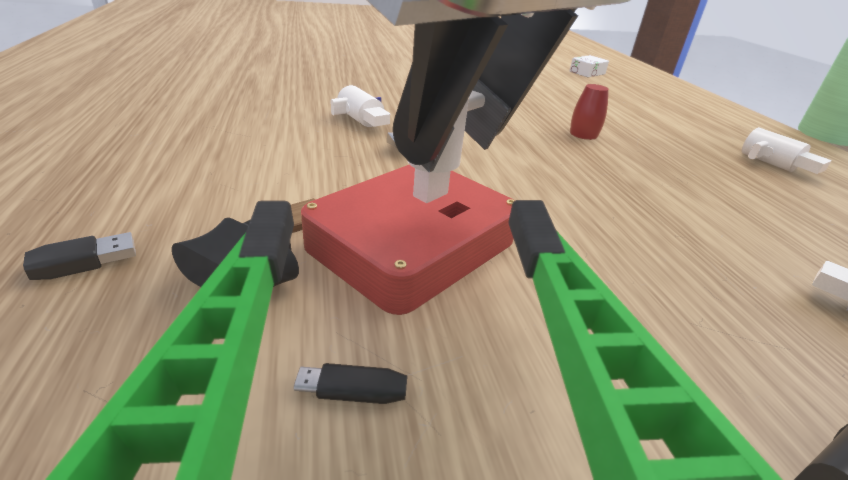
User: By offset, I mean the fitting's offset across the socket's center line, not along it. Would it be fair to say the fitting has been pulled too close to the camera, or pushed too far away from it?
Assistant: pulled
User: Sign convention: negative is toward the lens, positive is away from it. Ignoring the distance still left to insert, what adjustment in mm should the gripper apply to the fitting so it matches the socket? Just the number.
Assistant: 11.5
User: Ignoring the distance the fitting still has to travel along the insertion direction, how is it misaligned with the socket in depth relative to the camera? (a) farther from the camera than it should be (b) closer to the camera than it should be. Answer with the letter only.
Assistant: b
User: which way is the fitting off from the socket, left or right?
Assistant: left
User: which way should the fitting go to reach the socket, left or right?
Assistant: right
